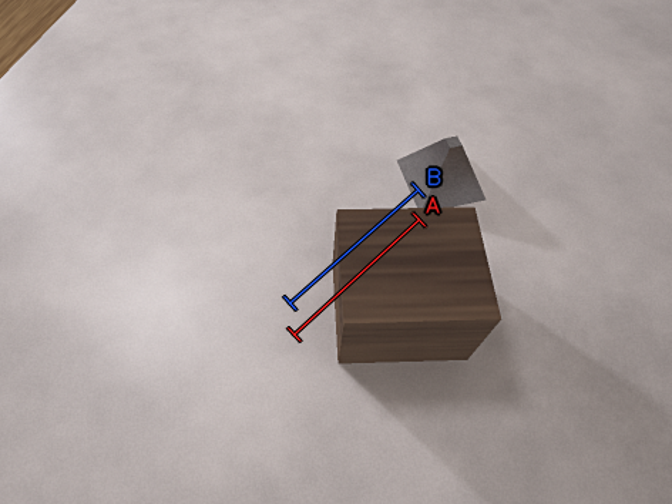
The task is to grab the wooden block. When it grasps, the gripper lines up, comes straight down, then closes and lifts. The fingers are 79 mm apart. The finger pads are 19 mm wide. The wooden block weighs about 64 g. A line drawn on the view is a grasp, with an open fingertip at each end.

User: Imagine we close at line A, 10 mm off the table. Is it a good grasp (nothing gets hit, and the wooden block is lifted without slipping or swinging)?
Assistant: No
